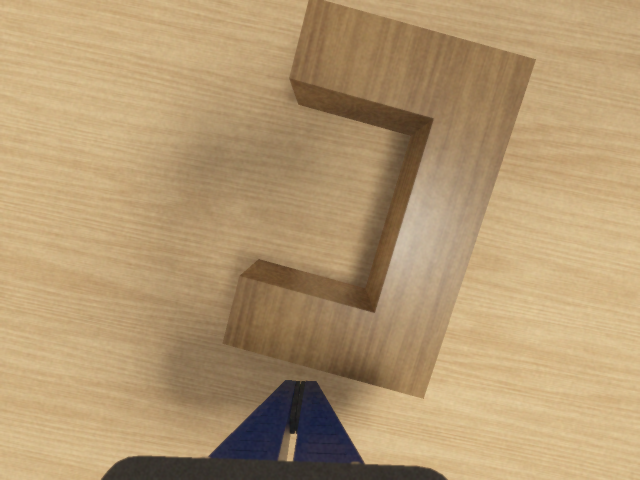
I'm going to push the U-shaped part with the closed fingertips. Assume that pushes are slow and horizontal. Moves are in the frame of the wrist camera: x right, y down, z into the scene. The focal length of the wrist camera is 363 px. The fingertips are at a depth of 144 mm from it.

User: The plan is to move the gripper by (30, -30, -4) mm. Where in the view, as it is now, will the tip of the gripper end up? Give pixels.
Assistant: (378, 313)

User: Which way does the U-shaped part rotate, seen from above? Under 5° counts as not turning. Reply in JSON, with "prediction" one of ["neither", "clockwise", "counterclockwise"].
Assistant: {"prediction": "counterclockwise"}

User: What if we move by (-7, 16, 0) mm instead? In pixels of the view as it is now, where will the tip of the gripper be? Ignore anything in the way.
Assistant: (282, 427)

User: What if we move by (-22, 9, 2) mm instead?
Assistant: (247, 407)

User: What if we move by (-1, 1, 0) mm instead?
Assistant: (299, 390)

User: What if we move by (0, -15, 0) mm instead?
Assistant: (300, 349)

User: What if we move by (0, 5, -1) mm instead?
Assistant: (300, 401)

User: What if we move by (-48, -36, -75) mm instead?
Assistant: (28, 360)
